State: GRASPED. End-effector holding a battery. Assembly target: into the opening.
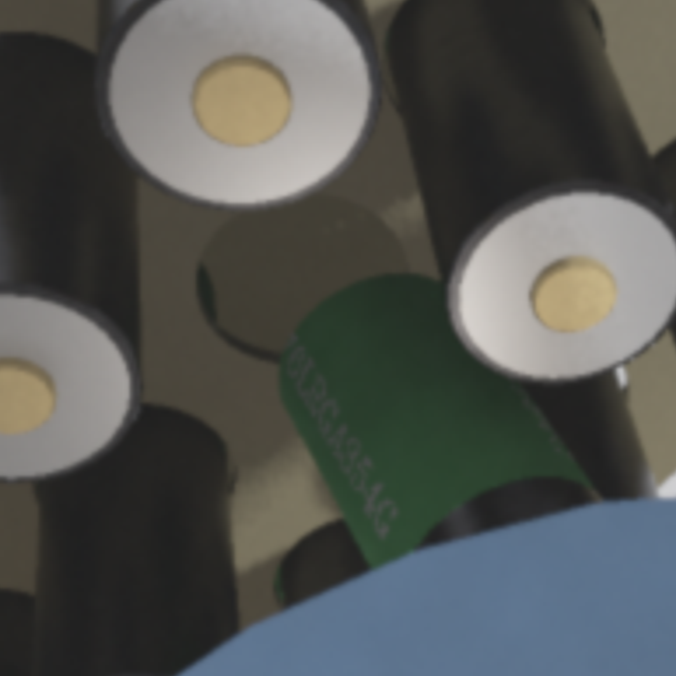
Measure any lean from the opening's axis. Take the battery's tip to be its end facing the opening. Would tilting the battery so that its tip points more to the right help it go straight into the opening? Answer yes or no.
yes

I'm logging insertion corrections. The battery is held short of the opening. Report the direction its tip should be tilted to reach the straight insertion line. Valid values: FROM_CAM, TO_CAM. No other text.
FROM_CAM

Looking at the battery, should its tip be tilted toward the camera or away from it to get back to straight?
away

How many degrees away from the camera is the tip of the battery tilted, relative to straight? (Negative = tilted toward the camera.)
-2°

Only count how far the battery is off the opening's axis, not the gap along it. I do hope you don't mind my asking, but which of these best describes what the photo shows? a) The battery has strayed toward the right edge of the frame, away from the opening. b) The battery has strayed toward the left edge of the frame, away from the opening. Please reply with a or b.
a

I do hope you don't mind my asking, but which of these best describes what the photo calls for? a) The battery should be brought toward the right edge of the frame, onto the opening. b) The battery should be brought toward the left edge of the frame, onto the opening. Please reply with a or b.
b

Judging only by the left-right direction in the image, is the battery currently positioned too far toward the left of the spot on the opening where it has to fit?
No
